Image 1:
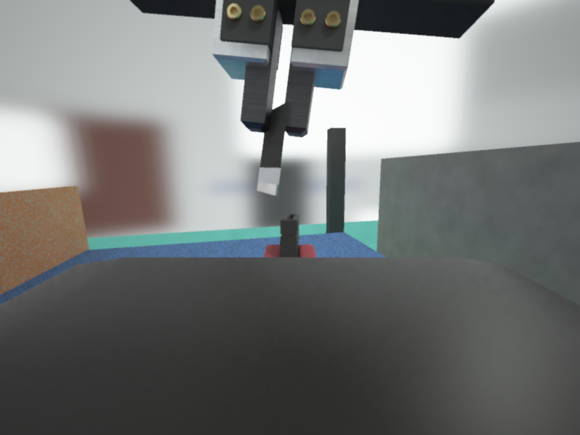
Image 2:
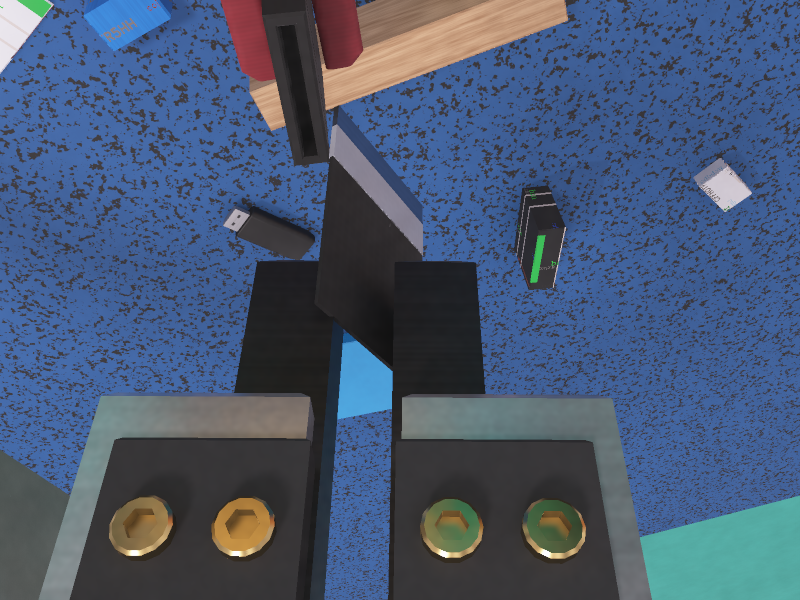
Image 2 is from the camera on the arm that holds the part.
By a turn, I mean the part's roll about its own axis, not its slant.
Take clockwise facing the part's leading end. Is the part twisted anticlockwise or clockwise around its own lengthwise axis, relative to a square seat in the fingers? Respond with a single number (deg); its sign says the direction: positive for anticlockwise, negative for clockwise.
-32

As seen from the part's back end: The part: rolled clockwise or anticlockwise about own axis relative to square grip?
anticlockwise
